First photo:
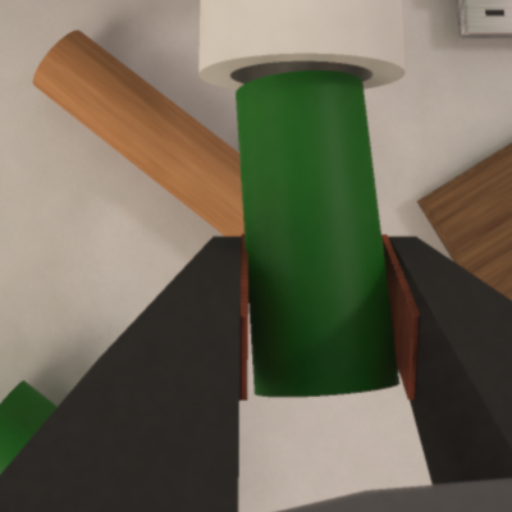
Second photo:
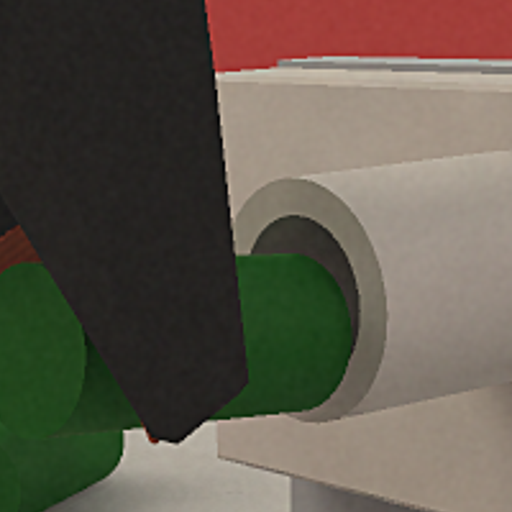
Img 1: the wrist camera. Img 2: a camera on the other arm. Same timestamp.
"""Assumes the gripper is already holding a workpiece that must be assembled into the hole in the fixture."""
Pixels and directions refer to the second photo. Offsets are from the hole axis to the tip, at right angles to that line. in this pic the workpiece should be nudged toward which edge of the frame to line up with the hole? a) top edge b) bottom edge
a

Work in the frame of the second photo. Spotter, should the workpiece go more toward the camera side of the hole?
Yes

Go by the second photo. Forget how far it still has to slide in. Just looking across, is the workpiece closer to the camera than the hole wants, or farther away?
farther away

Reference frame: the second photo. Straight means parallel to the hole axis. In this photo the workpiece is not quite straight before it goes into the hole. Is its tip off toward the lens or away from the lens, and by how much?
Away from the lens, 5°

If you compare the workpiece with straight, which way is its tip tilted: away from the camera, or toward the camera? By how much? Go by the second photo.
Away from the camera, 5 degrees

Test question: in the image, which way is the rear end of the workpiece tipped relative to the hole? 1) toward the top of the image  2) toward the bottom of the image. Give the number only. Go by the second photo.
1

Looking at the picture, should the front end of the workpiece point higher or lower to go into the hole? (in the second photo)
higher
